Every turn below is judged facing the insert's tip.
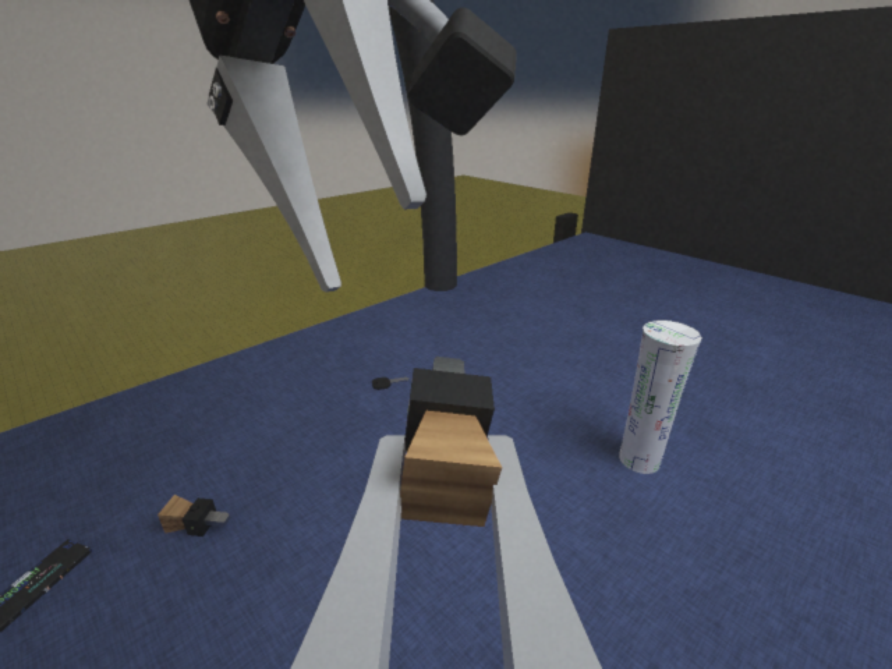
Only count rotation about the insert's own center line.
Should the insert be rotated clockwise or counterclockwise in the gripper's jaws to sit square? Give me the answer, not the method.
clockwise
